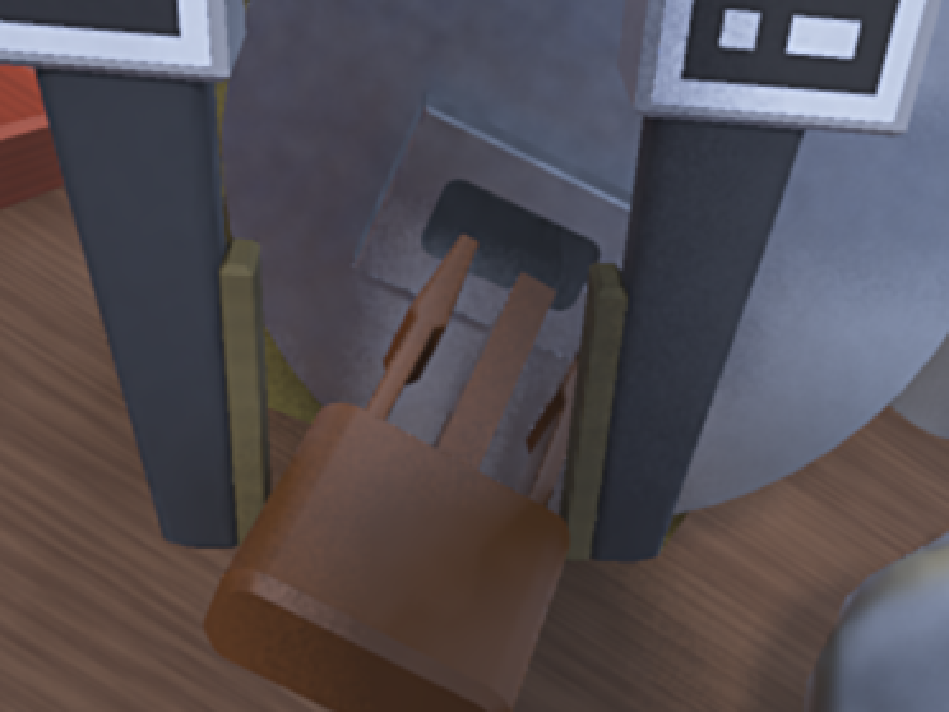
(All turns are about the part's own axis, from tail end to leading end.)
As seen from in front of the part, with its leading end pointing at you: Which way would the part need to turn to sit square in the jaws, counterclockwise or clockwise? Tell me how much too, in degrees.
19° clockwise
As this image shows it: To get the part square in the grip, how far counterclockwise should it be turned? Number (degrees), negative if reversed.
19
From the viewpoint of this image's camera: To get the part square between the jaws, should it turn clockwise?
no
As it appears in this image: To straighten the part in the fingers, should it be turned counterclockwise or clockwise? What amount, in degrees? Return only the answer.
19° counterclockwise
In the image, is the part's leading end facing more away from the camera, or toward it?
away
